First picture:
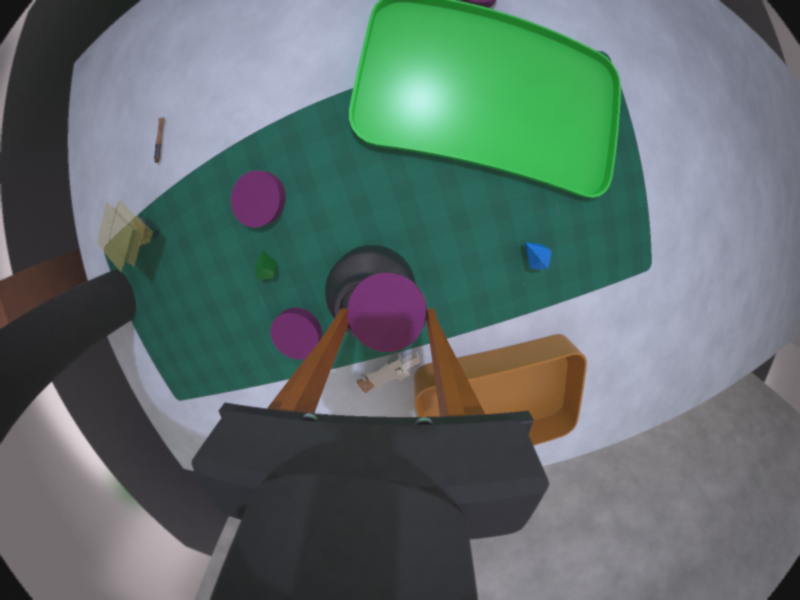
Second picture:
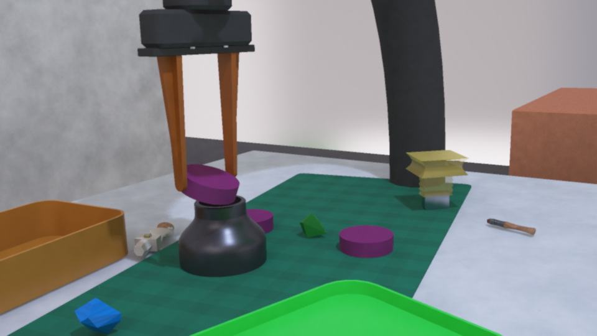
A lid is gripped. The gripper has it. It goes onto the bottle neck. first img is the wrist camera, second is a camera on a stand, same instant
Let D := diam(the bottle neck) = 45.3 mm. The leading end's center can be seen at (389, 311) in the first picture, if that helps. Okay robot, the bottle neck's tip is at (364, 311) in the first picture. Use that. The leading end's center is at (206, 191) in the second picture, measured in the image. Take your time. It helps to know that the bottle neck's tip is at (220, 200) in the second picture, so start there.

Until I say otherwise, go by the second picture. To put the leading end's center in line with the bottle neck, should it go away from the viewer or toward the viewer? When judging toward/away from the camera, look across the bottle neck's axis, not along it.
away
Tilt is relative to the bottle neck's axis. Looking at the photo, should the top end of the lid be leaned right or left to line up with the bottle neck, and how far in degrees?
Left, 18°
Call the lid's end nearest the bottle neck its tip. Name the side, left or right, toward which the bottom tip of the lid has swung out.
left
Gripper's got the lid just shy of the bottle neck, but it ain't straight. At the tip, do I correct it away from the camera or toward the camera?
Toward
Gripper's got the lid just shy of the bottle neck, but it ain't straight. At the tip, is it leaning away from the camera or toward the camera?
Away
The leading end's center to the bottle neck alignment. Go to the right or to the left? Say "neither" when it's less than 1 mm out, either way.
right
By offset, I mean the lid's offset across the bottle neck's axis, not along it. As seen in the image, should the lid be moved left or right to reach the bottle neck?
Right
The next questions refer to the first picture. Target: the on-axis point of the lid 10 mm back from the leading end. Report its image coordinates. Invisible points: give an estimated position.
(386, 312)
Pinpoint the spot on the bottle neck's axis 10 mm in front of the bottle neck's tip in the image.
(362, 316)
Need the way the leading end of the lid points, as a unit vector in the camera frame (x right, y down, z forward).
[0.16, -0.05, 0.99]
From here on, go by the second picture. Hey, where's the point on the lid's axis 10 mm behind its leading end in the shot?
(209, 180)
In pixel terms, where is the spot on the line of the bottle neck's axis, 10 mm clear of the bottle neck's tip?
(219, 189)
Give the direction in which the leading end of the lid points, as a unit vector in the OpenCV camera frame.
[-0.30, 0.91, 0.29]
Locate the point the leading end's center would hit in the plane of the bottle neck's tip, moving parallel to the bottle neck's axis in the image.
(207, 206)
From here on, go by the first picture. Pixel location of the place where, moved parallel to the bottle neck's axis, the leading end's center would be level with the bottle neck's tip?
(390, 303)
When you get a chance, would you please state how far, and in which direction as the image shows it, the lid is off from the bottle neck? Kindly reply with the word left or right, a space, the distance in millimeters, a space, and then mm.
right 17.1 mm
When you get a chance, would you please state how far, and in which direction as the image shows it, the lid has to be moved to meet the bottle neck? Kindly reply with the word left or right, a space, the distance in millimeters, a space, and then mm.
left 17.1 mm
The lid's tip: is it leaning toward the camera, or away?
away
